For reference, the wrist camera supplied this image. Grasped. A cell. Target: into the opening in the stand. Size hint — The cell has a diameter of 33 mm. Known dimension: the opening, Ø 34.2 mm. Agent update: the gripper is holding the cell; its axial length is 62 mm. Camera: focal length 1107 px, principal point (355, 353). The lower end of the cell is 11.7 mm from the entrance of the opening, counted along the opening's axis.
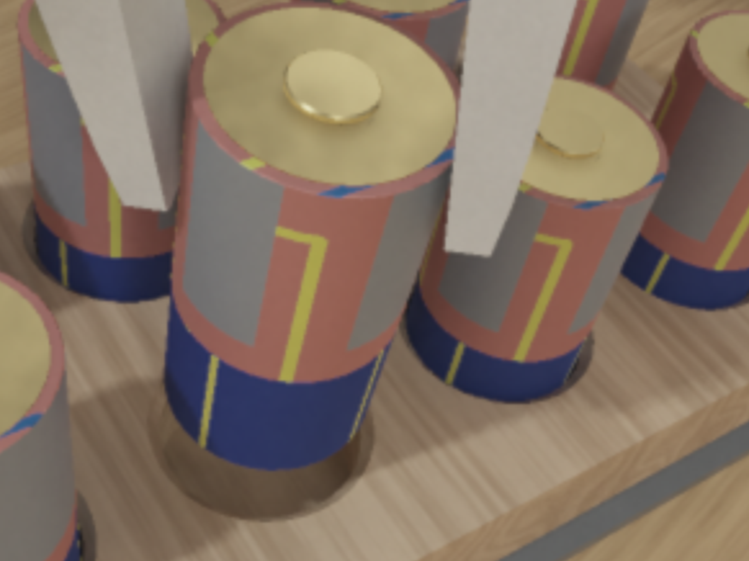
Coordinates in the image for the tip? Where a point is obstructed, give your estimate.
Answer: (267, 381)
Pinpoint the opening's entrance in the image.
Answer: (262, 423)
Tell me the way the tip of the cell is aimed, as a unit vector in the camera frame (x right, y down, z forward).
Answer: [-0.19, 0.57, 0.80]
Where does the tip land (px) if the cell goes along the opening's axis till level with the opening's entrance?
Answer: (261, 423)
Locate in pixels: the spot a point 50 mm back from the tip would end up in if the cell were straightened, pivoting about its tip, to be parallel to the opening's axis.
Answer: (304, 137)
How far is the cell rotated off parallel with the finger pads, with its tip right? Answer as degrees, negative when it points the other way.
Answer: -10
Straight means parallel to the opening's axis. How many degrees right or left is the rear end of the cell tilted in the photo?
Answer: 2° right.
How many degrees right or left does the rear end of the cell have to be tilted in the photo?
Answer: 2° left.
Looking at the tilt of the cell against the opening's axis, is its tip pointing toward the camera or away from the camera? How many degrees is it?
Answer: Away, 4 deg
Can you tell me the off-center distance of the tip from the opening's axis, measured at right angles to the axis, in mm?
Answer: 0.2 mm
